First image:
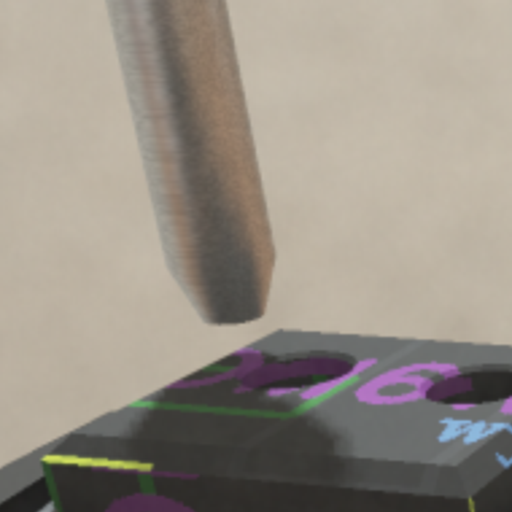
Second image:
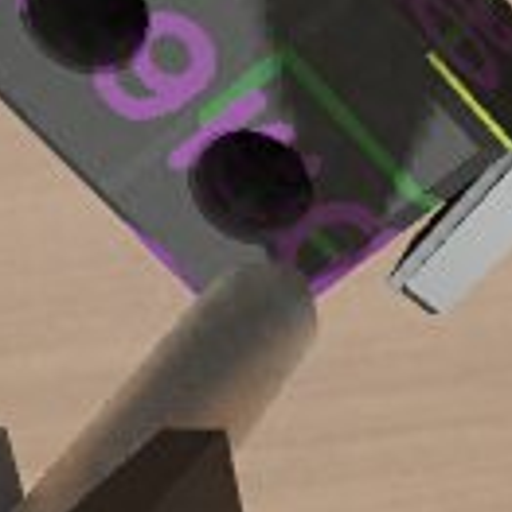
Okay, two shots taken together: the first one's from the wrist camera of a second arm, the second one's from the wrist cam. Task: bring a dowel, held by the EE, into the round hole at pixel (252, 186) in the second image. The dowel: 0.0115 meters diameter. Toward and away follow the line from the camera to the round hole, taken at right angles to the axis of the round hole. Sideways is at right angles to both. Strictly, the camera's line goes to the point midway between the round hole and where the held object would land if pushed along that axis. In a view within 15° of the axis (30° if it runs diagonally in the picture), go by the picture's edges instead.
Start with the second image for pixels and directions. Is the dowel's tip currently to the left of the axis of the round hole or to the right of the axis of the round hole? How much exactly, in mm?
Right, 2.7 mm
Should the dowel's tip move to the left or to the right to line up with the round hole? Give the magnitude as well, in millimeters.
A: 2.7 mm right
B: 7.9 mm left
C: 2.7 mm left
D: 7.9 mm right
C
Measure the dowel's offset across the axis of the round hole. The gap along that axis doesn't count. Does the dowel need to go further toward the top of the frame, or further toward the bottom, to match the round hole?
Further toward the top
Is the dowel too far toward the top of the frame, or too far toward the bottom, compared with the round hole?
Too far toward the bottom
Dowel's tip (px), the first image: (233, 316)
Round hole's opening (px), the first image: (296, 369)
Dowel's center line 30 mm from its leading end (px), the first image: (178, 56)
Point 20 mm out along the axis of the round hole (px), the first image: (263, 200)
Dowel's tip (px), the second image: (281, 290)
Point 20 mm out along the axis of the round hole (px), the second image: (188, 256)
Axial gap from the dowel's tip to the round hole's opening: 4.7 mm
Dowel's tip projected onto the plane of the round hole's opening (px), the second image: (294, 273)
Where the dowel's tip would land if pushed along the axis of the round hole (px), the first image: (241, 354)
